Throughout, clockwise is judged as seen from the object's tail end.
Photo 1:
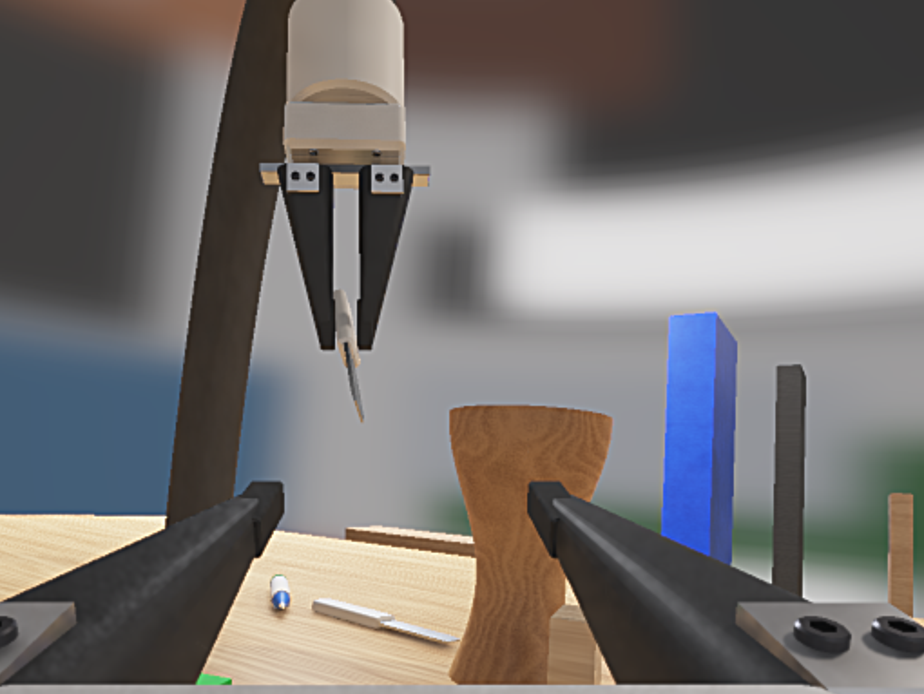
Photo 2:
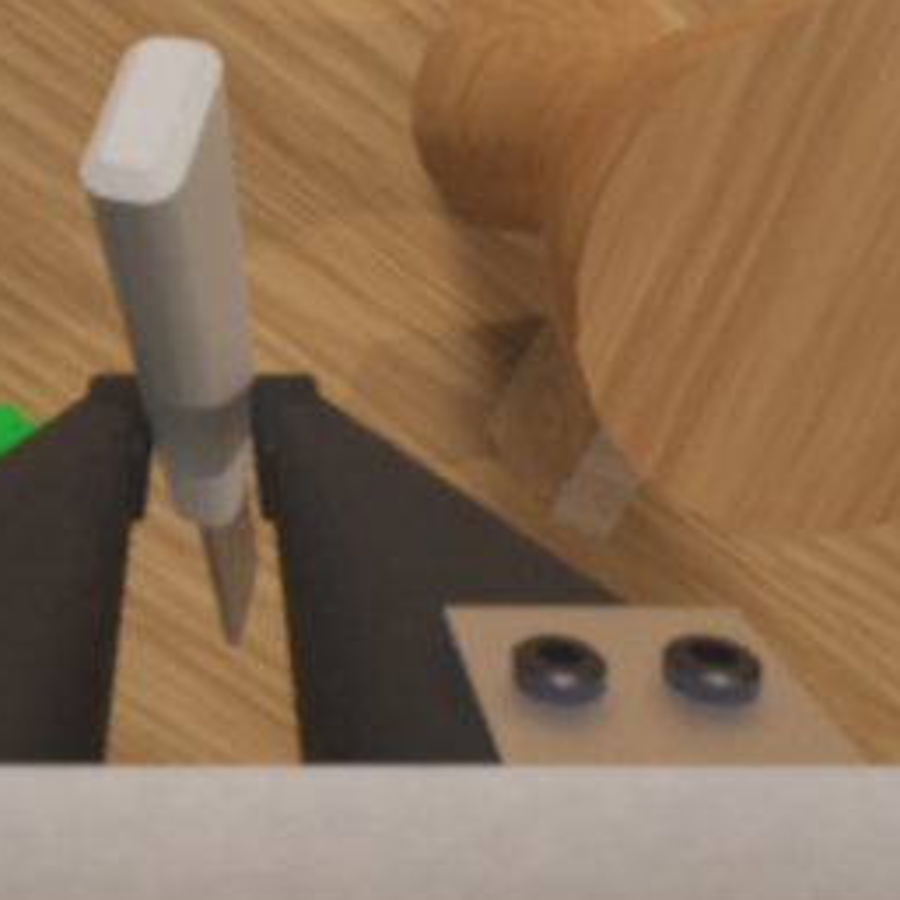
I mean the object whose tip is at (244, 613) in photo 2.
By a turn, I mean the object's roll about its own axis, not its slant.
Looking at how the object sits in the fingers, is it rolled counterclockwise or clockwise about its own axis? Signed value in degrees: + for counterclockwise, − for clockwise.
-15
